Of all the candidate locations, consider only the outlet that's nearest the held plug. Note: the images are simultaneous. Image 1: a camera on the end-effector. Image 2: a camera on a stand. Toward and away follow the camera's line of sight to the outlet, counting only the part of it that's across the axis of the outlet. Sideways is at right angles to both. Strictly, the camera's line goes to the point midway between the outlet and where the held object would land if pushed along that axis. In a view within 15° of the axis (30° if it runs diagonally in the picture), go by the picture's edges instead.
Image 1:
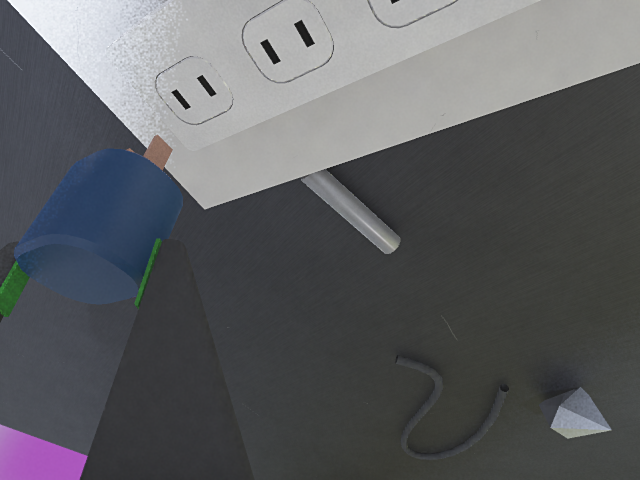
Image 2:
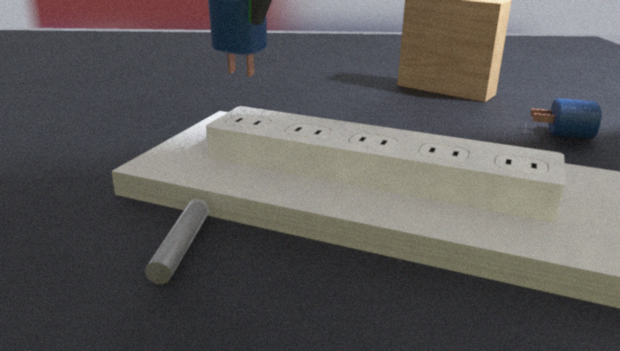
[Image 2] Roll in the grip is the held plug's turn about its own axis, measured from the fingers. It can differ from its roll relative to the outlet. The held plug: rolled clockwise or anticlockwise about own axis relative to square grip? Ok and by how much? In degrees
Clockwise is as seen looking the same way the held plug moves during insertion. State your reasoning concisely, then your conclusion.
Across its tip, its midline runs from (231, 72) to (251, 75)
Square in the fingers, that would run from (234, 70) to (248, 77)
So it's rolled about 27° anticlockwise
Answer: Anticlockwise, 27 degrees

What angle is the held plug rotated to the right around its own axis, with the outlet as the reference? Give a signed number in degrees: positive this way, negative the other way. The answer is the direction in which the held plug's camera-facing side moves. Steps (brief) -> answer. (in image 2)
Across its tip, its midline runs from (231, 72) to (251, 75)
Matched to the outlet, that would run from (231, 72) to (252, 75)
So it's rolled about 1° to the left
Answer: -1

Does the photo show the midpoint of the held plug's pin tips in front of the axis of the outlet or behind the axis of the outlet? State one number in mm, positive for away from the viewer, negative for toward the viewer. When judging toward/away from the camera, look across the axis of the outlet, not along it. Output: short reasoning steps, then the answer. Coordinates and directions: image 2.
Image 2: tip at (241, 73), outlet at (248, 121)
Image 1: tip at (149, 148), outlet at (193, 93)
Let g be the gap along the axis, d the offset away from image 2's camera, and s the offset to the right in image 2
s ≈ -3.1 mm
In image 2 it looks 28.5 mm out along the axis: 0.94 g + 0.33 d = 28.5
In image 1 it looks -0.2 mm across the axis (right is positive): -0.98 d - 0.19 s = -0.2
Solving: g = 30.0 mm, d = 0.8 mm
Answer: 0.8

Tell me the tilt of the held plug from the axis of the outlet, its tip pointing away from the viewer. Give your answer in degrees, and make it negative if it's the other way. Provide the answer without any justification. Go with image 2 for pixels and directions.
6

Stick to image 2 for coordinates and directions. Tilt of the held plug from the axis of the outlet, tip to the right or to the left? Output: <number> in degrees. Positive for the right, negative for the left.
1

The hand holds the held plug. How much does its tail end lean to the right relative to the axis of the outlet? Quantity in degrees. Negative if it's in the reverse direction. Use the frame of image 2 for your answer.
-1

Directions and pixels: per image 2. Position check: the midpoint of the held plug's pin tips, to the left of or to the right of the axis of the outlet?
Left

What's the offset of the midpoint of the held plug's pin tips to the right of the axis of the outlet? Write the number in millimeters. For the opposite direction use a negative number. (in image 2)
-3.1
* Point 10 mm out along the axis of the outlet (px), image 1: (181, 108)
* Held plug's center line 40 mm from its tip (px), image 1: (92, 253)
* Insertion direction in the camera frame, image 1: [0.21, -0.73, 0.65]
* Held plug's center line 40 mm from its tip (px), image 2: (237, 6)
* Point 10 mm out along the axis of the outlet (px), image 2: (247, 106)
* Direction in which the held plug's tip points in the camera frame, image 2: [-0.01, 0.86, 0.51]
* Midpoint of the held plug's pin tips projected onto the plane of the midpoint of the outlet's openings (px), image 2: (243, 121)
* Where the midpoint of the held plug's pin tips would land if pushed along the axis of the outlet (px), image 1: (188, 98)

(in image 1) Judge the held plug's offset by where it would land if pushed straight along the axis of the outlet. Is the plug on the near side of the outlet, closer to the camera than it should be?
No

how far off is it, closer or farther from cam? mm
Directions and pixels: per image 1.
farther, 3.2 mm

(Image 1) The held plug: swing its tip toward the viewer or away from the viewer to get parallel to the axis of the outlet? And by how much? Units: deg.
0 degrees
